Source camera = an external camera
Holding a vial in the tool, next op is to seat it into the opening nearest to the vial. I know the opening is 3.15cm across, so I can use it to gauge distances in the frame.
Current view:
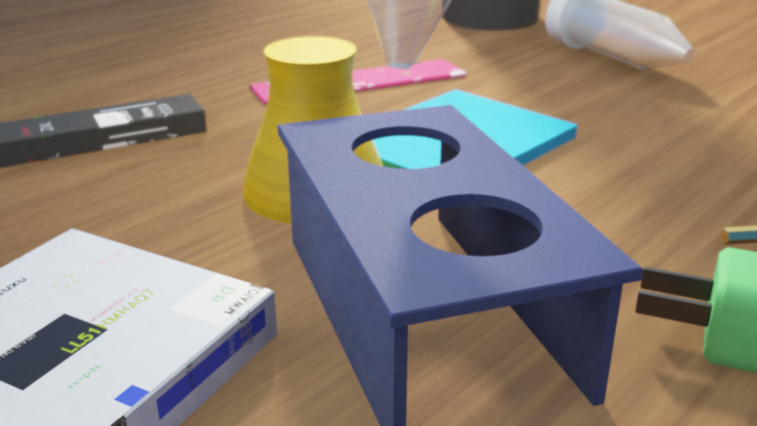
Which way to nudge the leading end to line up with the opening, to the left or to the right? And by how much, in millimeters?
right, 2.2 mm
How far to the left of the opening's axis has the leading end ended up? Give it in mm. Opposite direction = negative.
2.2
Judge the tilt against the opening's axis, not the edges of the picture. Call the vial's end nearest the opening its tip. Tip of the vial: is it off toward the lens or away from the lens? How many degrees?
Toward the lens, 3°
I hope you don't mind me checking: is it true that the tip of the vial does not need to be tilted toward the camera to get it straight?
Yes
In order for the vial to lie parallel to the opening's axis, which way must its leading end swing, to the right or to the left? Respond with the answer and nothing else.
right
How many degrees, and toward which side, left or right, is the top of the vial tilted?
6 degrees, right
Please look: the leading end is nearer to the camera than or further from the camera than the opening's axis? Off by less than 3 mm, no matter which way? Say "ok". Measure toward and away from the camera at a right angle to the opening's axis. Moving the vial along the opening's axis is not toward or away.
nearer
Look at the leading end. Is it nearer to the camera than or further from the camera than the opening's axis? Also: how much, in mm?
nearer, 4.9 mm
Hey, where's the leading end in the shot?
(399, 65)
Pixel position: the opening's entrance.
(406, 146)
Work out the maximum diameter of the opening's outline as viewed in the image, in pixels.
109 px
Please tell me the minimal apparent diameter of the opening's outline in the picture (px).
43 px
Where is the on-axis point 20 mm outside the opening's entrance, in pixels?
(407, 79)
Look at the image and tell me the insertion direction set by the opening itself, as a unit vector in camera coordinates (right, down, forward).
[0.00, 0.89, 0.46]
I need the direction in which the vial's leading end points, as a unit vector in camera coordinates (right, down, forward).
[-0.11, 0.90, 0.41]
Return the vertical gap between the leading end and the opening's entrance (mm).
25.4 mm
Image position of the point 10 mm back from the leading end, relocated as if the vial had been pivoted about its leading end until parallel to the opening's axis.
(399, 29)
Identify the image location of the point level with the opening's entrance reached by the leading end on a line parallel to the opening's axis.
(398, 152)
